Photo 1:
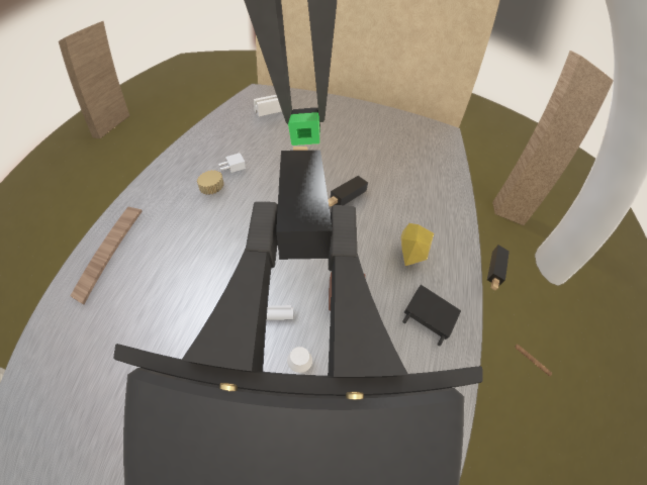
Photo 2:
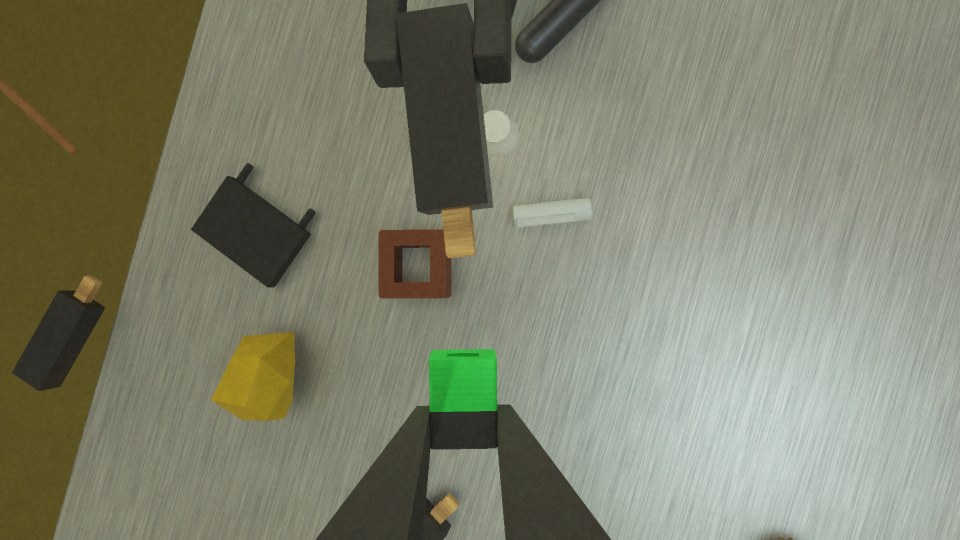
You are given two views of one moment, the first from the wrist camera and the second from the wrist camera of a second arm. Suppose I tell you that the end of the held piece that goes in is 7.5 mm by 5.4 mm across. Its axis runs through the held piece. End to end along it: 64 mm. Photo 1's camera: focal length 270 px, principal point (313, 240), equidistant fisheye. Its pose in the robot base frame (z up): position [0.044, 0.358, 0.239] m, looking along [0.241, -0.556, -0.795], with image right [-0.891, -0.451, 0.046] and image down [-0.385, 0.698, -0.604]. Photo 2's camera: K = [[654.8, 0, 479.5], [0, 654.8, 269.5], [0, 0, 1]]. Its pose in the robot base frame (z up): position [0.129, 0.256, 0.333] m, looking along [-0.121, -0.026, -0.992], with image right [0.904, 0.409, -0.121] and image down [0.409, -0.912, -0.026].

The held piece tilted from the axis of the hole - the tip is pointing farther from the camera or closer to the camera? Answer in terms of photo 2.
Closer
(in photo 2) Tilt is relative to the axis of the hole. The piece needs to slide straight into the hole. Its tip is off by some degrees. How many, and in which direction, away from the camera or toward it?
2 degrees, toward the camera.
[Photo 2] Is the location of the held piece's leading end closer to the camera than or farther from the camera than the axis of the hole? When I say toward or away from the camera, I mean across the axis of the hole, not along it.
Closer
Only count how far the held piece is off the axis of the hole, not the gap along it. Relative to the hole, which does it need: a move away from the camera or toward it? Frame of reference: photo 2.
away
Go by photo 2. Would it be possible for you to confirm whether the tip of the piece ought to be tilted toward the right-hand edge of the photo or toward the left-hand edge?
It ought to be tilted toward the left-hand edge.
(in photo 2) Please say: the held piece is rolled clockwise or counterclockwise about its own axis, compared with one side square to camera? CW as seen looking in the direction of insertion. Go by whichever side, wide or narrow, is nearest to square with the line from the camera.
Clockwise
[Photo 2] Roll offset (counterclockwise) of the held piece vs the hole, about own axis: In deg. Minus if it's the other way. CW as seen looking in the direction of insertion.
-7
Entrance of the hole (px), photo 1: (304, 133)
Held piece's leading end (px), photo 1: (300, 150)
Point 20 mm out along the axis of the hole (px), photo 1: (301, 148)
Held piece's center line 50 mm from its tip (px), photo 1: (302, 217)
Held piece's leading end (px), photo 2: (461, 256)
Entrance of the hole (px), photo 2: (462, 354)
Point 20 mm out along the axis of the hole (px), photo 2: (461, 281)
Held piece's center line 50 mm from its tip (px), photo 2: (442, 71)
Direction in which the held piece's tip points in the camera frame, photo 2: [0.10, 0.99, 0.01]
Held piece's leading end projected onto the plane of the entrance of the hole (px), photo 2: (463, 356)
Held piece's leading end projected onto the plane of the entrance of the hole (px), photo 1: (303, 129)
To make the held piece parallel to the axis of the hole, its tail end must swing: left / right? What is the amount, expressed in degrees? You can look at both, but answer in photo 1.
Left, 6°
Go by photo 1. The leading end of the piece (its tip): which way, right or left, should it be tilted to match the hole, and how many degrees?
Right, 6°
